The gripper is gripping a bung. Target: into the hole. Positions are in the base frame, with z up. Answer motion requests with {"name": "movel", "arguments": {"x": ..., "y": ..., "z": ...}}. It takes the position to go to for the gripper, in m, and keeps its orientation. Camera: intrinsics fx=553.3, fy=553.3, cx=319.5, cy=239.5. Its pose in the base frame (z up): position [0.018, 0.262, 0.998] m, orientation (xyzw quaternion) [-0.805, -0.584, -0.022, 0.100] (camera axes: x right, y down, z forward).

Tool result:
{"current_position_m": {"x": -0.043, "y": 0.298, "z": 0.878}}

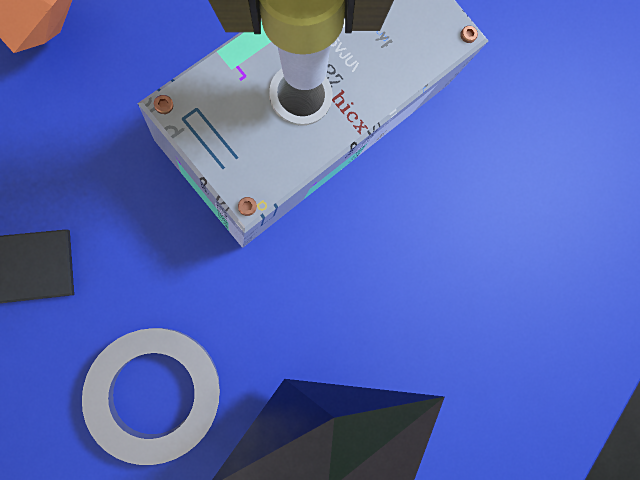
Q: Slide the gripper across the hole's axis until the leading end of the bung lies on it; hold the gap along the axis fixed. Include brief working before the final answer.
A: Now at {"x": -0.043, "y": 0.298, "z": 0.878}
Move by {"x": 0.000, "y": 0.001, "z": 0.000}
x: -0.043 + 0.000 = -0.043
y: 0.298 + 0.001 = 0.299
z: 0.878 + 0.000 = 0.878
So: {"name": "movel", "arguments": {"x": -0.043, "y": 0.299, "z": 0.878}}

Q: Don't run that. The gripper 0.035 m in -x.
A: {"name": "movel", "arguments": {"x": -0.078, "y": 0.298, "z": 0.878}}
